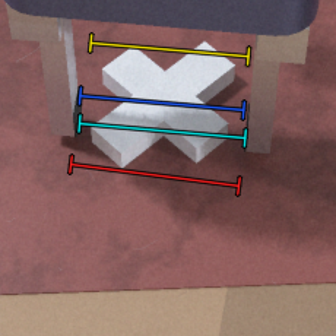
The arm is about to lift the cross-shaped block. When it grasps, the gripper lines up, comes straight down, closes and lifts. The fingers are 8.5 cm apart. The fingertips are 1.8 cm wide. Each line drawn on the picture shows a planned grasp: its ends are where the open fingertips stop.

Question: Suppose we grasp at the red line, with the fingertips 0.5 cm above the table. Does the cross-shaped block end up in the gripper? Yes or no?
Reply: No
